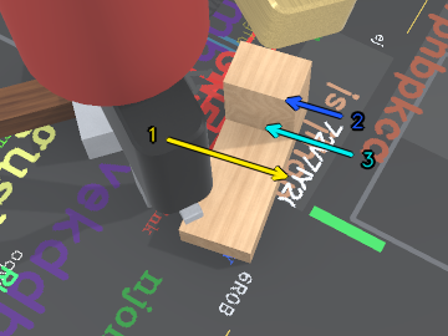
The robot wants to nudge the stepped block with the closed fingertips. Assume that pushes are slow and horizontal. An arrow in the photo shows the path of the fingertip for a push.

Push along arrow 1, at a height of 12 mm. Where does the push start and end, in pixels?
From (168, 139) to (285, 176)

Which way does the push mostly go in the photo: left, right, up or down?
right

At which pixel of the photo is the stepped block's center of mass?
(255, 135)

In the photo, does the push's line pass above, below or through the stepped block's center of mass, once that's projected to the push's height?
Below it

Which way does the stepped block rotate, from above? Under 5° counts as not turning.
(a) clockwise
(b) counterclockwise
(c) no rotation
b
